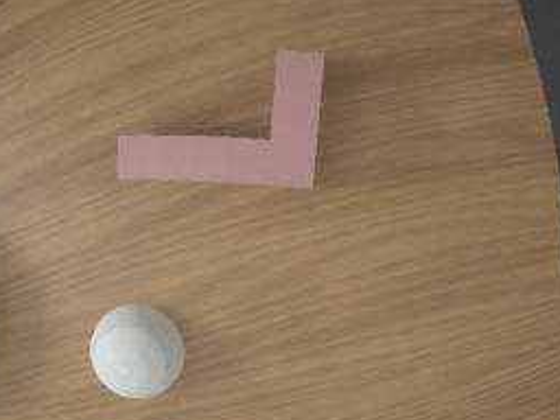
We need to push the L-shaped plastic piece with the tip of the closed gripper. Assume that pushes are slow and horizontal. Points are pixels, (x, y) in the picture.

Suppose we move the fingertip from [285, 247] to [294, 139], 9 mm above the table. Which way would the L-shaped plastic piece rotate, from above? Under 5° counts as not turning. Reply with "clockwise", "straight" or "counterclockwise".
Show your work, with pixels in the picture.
In the picture, it goes mostly up.
The center of mass is at [242, 140].
The push's line passes right of the center of mass.
Pushing up, right of the center of mass, turns it counterclockwise.
Answer: counterclockwise
